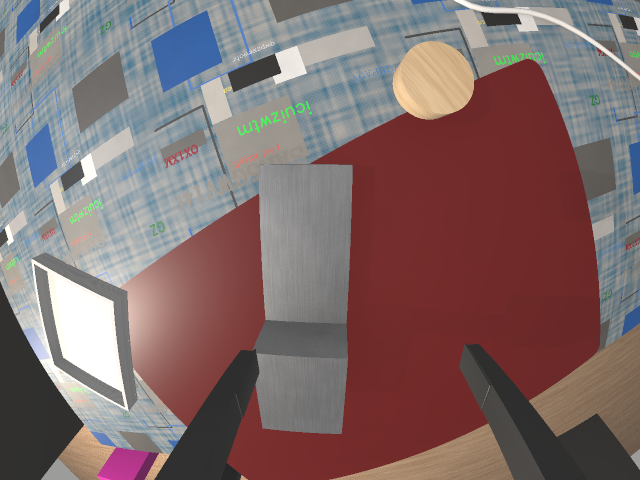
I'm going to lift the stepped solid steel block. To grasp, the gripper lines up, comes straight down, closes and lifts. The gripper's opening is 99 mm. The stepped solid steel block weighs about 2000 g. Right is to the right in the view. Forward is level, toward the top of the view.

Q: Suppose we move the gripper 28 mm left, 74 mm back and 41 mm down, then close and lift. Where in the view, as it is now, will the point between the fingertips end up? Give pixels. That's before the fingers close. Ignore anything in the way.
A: (311, 404)

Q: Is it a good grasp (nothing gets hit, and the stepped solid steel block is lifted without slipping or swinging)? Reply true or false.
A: false

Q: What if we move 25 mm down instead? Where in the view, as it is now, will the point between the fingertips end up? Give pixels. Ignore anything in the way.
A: (359, 334)

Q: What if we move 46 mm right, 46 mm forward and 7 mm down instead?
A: (467, 265)

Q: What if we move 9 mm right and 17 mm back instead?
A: (378, 387)

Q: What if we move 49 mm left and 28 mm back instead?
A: (264, 398)

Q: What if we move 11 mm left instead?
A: (338, 362)

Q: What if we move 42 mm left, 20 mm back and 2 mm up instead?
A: (275, 391)
